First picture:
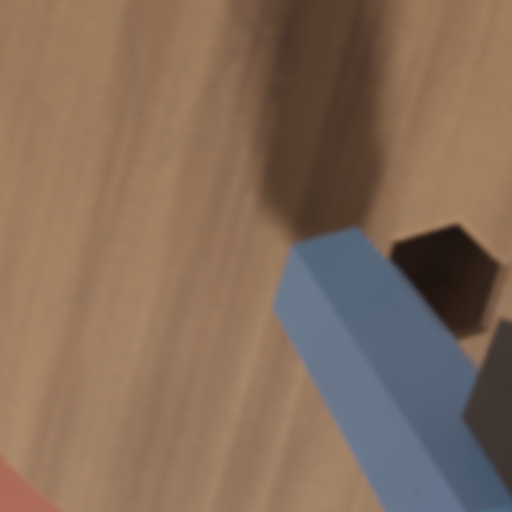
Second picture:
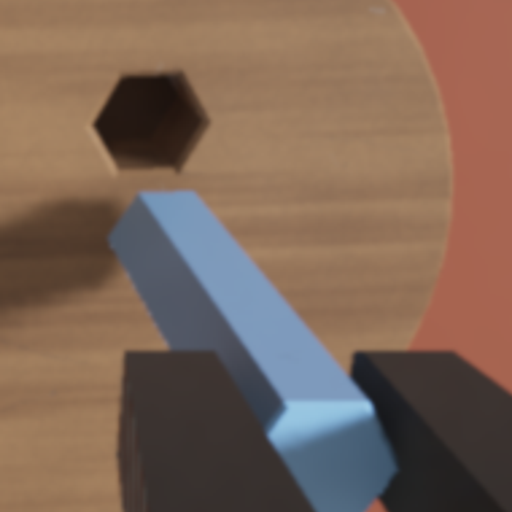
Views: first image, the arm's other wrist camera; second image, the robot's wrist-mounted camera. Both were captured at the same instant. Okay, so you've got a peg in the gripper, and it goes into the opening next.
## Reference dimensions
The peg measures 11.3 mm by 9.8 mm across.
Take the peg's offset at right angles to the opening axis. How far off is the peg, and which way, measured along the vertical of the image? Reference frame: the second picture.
10 mm toward the bottom
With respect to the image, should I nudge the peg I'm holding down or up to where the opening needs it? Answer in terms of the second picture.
up
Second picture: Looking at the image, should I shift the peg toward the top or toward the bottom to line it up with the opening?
Shift it toward the top of the image.
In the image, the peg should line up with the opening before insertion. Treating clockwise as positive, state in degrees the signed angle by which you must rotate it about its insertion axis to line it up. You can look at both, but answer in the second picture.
-2°
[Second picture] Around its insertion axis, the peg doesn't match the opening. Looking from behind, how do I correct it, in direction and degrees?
Counter-clockwise by 2°
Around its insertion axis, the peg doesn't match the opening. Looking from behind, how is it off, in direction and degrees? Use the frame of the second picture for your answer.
Clockwise by 2°
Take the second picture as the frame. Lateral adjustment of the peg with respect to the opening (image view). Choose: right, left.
Left
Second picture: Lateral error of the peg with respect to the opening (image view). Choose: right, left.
Right
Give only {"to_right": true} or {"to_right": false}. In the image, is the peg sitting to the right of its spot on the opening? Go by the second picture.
{"to_right": true}
